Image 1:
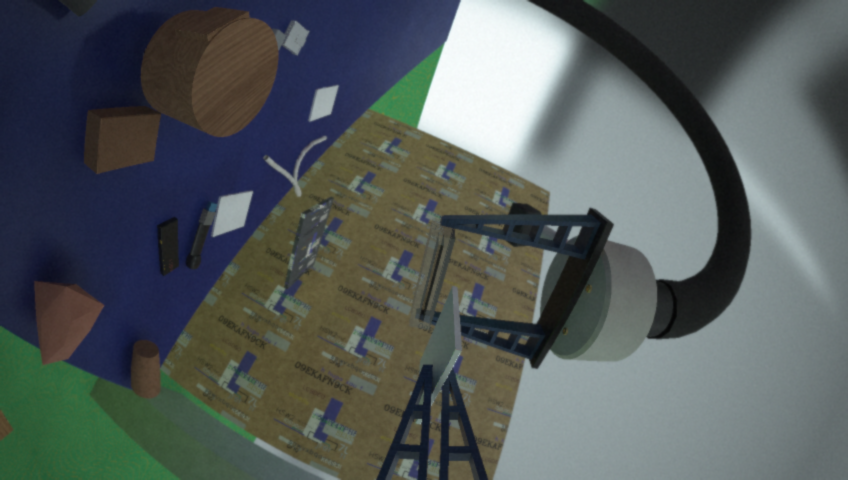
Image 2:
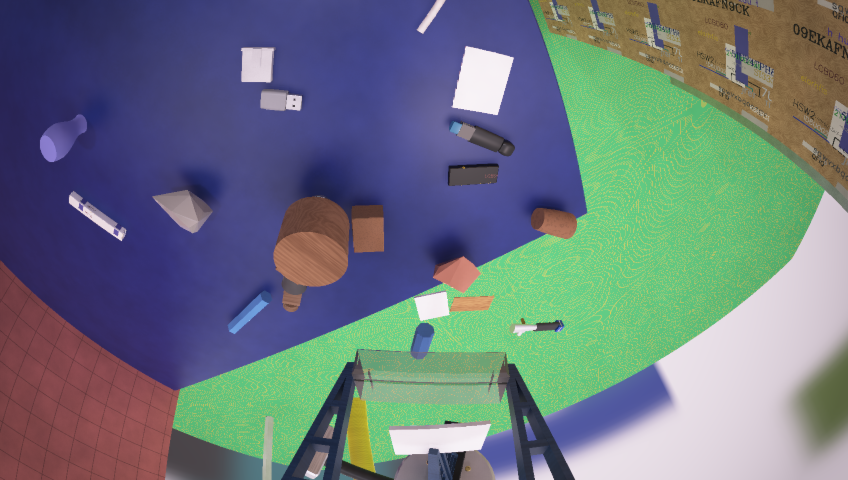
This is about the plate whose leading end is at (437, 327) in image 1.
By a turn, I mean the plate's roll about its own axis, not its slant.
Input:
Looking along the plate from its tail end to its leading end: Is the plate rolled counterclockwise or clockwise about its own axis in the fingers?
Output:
Clockwise
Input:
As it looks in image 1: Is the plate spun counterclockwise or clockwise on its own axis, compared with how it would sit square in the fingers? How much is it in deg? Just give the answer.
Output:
17° clockwise
